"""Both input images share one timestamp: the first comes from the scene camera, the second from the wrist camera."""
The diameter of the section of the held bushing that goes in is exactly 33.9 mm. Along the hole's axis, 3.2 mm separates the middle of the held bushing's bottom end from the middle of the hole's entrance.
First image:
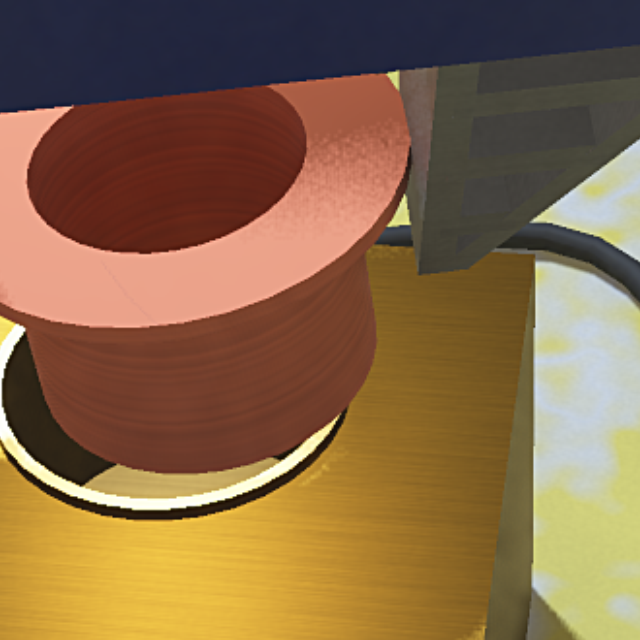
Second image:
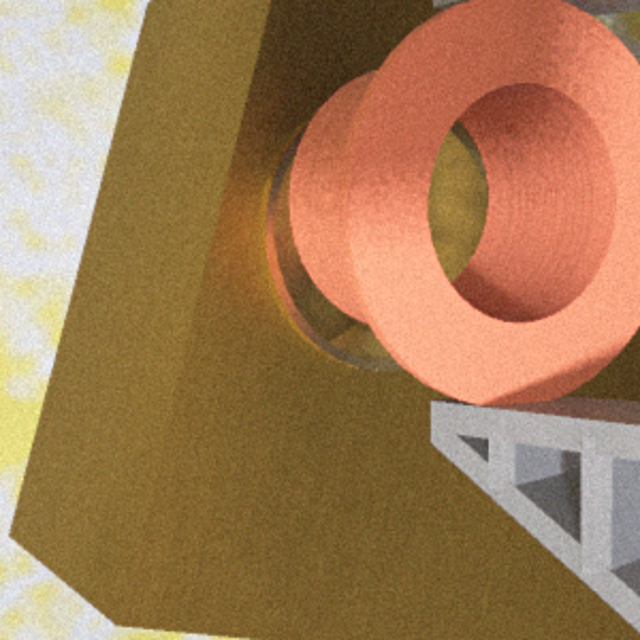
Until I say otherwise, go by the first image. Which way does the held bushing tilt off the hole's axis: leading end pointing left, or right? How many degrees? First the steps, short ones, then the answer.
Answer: Leading end at (208, 350)
20 mm back along its center line: (175, 198)
If it were straight, that would be at (191, 197)
The difference has a component of 16.5 px left
At about 10.59 px/mm, that's 16.5 / 10.59 = 1.6 mm
Its rear end leans asin(1.6 / 20) = 5° that way, so its leading end points right
Answer: 5° right

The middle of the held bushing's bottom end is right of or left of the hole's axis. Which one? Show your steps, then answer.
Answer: Leading end at (208, 350), hole at (169, 375)
Gap along the axis ≈ 3.2 mm
Pushed straight in, it lands at (210, 373)
Its miss has a component of 41.5 px right
Scale that way ≈ 9.94 px/mm
Offset = 41.5 / 9.94 = 4.2 mm
Answer: Right
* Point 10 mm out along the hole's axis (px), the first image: (160, 302)
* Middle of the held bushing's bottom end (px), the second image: (406, 199)
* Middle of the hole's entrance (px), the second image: (390, 232)
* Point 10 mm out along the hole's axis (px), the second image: (433, 230)
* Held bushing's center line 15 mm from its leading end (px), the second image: (474, 202)
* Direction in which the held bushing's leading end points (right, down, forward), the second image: [-0.53, -0.10, 0.85]
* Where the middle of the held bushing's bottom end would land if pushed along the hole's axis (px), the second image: (393, 200)
